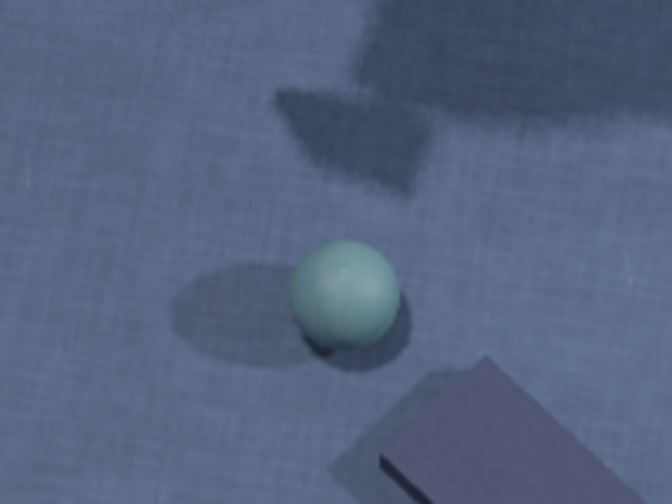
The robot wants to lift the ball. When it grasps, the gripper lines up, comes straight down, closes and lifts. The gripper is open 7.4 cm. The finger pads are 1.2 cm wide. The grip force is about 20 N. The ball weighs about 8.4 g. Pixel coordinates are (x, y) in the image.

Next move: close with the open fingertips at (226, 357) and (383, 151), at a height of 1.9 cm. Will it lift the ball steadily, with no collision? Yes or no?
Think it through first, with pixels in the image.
Way in: clear.
The fingers overlap it by 0.8 cm from their tips.
They meet a corner or a slope.
That's too steep for friction to hold.
Answer: No
